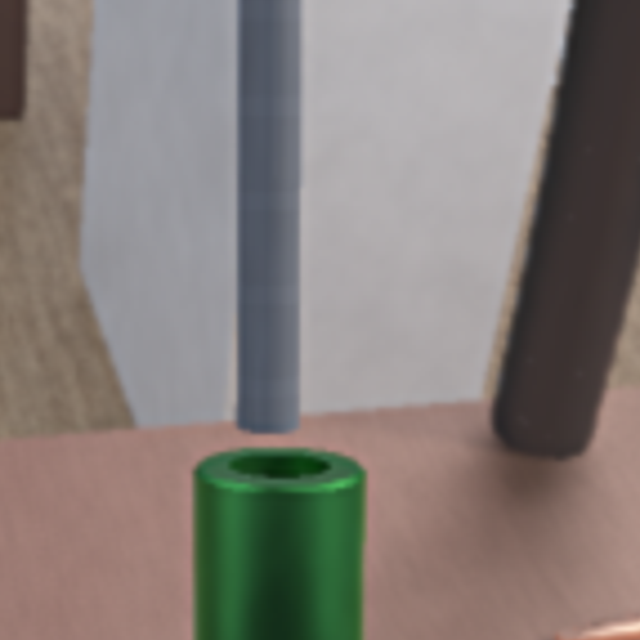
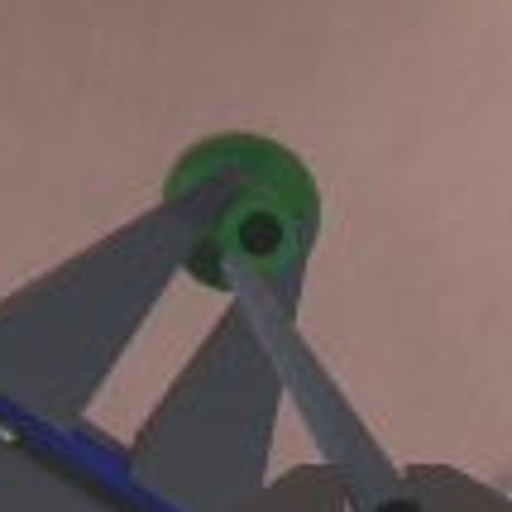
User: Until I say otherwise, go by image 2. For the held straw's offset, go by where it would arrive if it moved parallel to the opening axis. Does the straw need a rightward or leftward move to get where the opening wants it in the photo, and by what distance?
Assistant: Rightward, 5 mm
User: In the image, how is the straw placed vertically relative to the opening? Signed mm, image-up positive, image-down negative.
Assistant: -5 mm
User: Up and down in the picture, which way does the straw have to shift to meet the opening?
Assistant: Up
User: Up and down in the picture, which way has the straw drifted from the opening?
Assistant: Down
